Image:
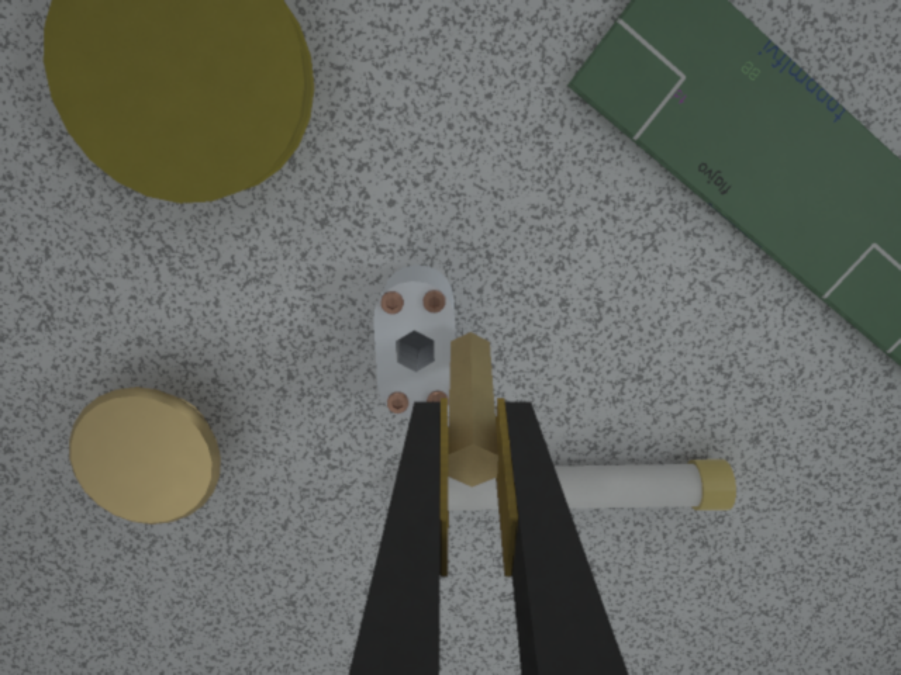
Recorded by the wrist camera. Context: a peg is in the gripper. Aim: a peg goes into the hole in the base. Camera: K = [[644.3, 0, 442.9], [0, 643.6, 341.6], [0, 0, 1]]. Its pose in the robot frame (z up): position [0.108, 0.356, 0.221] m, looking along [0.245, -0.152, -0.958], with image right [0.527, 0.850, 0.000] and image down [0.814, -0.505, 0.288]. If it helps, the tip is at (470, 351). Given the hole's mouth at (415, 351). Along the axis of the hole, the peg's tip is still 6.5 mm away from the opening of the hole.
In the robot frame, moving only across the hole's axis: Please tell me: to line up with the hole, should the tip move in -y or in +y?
-y
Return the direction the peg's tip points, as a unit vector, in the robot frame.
[-0.21, 0.15, -0.97]
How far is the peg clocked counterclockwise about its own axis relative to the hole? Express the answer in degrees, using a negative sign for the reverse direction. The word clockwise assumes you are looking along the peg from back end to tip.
-2
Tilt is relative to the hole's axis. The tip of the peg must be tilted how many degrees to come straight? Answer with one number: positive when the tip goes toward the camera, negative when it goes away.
-15°
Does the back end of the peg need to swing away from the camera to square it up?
No
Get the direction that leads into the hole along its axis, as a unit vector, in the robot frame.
[0.00, 0.00, -1.00]
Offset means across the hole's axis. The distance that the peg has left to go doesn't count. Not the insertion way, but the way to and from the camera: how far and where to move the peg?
2 mm farther from the camera
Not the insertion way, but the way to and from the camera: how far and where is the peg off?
2 mm too close to the camera
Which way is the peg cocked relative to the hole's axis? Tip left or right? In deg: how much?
1° right
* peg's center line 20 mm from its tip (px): (471, 395)
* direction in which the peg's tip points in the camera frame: [0.02, -0.52, 0.85]
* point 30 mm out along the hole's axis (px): (409, 390)
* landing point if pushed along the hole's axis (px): (469, 343)
